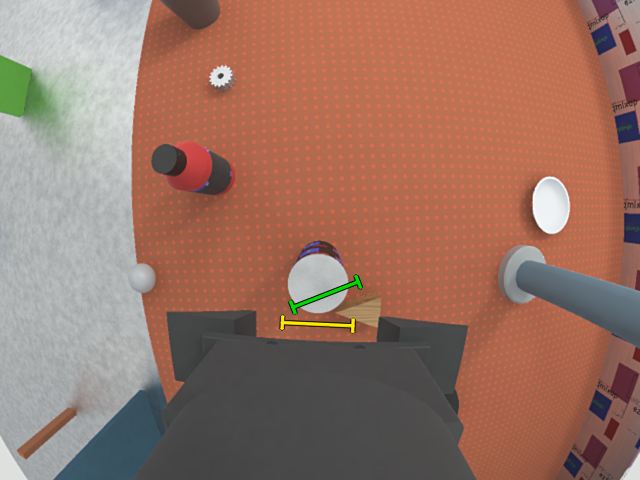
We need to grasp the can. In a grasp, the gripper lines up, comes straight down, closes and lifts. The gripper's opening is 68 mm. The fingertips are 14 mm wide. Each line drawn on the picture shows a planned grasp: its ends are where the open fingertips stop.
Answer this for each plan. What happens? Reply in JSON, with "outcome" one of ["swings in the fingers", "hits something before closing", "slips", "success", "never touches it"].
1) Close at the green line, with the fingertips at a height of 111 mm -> {"outcome": "success"}
